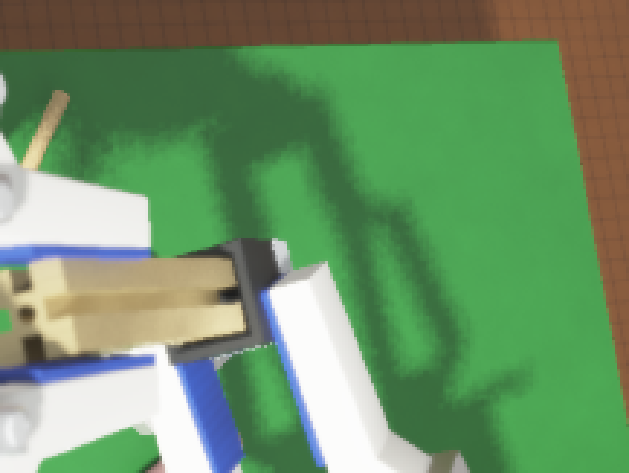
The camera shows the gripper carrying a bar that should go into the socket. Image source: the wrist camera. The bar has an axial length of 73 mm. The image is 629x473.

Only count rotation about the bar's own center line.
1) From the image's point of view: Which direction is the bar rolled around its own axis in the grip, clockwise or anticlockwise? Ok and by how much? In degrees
anticlockwise, 8 degrees
